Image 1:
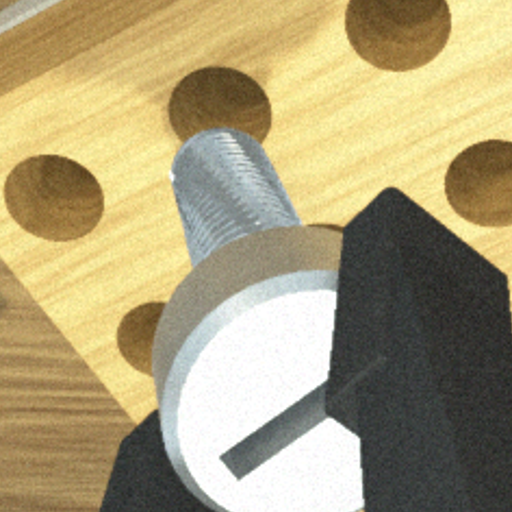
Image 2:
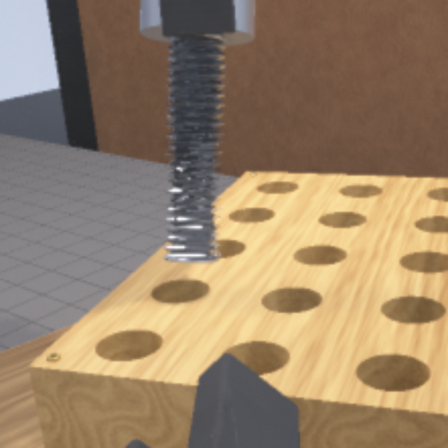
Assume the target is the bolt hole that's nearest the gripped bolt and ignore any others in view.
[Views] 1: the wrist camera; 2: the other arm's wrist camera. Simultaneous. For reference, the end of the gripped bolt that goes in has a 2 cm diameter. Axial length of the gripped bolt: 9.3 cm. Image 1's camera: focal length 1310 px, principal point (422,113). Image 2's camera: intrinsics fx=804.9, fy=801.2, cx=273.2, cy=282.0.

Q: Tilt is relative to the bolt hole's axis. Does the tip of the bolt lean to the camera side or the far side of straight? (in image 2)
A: It leans to the camera side, by 16.4°.
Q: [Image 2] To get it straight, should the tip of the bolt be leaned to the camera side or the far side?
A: Lean it 16.4° to the far side.
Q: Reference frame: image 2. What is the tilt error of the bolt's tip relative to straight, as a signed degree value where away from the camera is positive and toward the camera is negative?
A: -16.4°
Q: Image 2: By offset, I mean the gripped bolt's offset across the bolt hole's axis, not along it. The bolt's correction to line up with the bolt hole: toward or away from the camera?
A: Away
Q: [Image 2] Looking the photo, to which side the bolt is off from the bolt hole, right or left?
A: Right
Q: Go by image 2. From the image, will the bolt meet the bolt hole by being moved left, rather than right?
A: Yes
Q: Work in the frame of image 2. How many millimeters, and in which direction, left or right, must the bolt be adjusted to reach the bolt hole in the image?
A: 5 mm, left
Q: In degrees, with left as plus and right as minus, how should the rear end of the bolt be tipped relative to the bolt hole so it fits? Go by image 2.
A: +7.2°
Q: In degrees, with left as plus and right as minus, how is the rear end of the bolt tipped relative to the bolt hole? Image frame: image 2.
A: -7.2°
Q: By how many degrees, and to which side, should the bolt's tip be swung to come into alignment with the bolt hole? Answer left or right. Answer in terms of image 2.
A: 7.2 degrees, right
